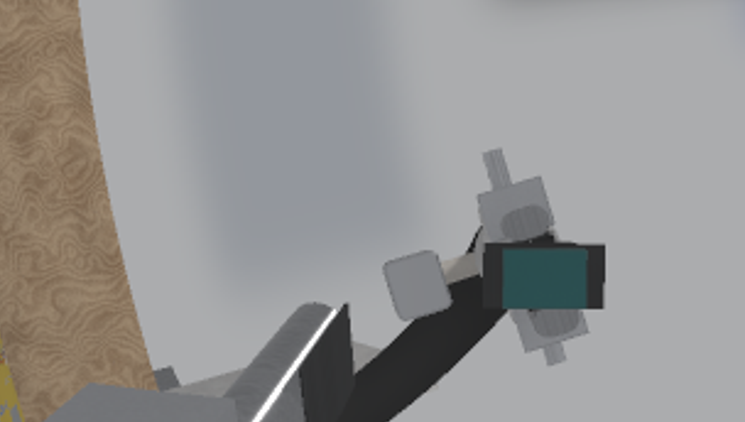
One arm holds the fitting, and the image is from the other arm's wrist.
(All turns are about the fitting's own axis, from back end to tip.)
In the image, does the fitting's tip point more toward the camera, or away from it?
toward

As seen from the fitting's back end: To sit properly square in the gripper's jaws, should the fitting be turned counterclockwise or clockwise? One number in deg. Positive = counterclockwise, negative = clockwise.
-18
